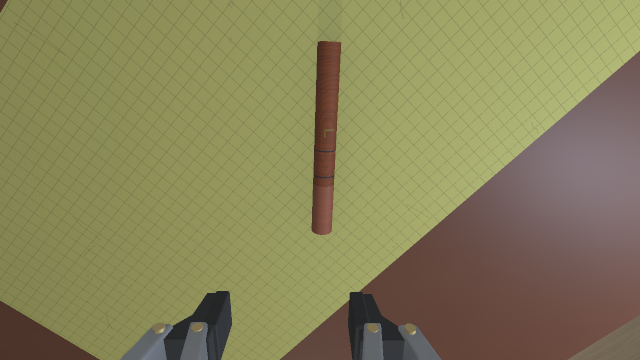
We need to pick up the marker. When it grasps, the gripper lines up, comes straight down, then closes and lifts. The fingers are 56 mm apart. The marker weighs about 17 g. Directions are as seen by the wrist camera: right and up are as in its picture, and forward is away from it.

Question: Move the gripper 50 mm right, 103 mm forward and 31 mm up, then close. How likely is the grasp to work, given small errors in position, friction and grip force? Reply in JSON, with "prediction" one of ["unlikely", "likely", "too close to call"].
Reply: {"prediction": "unlikely"}

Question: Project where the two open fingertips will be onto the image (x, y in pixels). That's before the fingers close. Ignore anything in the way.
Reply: (329, 218) and (400, 219)

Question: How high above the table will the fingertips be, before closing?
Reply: 12 mm
